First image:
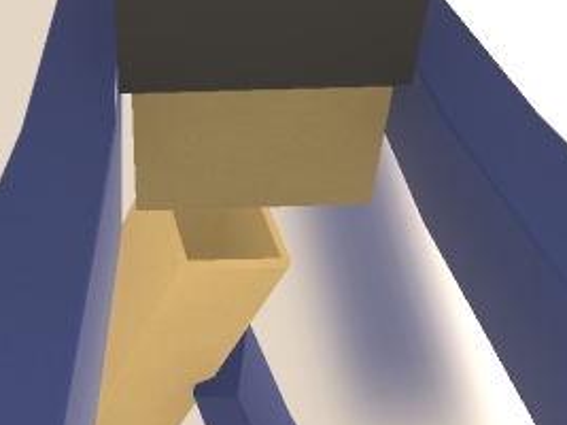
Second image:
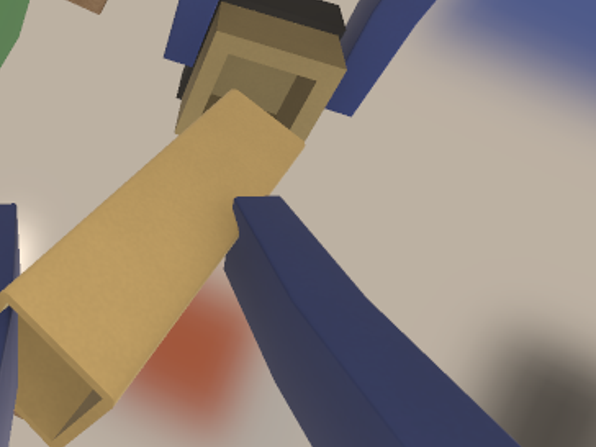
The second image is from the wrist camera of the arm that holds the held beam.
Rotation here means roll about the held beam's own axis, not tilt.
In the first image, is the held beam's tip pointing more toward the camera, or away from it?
Toward

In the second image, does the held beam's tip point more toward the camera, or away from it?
Away

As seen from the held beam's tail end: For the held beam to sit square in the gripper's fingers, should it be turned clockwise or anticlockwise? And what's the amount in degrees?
Anticlockwise, 28.7°

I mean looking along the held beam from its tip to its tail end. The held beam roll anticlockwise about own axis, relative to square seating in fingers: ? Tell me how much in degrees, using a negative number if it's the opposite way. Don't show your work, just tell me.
28.7
